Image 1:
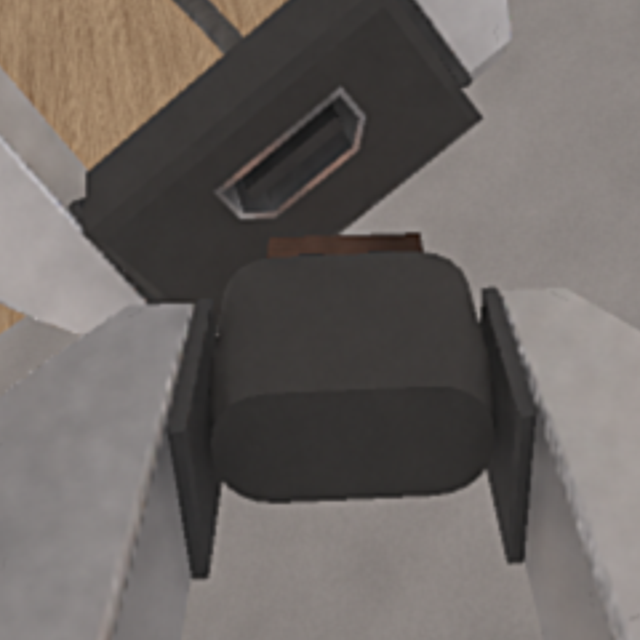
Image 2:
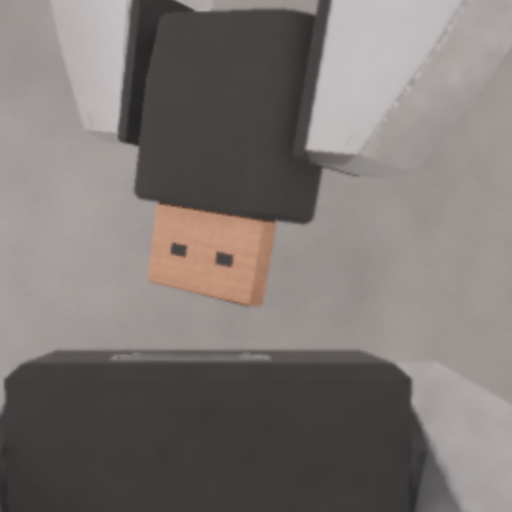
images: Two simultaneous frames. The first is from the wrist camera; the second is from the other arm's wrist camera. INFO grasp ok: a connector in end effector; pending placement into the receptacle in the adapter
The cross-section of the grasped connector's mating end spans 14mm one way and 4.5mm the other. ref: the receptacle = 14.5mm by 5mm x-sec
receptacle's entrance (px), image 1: [296, 162]
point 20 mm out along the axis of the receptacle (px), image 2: [190, 152]
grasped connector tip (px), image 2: [207, 293]
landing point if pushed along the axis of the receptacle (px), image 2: [207, 350]

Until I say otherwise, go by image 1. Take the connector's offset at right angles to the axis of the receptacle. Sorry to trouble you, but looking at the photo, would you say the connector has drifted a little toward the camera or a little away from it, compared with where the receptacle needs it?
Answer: away
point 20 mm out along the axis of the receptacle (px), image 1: [341, 265]
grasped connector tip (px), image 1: [345, 255]
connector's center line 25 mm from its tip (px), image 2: [242, 52]

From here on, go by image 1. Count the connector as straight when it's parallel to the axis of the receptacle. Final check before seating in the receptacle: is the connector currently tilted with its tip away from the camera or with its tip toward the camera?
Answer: It is tilted with its tip 5° away from the camera.

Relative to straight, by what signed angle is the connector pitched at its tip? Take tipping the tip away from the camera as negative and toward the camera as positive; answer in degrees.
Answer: -5°
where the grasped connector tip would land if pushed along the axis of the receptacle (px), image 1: [332, 224]

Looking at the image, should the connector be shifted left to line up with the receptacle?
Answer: Yes
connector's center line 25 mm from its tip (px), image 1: [352, 423]
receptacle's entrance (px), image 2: [191, 356]

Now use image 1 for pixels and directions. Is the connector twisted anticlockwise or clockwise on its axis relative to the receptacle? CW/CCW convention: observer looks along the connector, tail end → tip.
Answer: clockwise

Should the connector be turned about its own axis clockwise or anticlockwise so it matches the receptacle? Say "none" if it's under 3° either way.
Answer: anticlockwise

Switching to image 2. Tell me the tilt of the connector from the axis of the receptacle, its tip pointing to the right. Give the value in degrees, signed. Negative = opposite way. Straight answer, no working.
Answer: -8

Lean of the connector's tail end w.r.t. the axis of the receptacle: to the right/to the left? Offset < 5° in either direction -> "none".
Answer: right
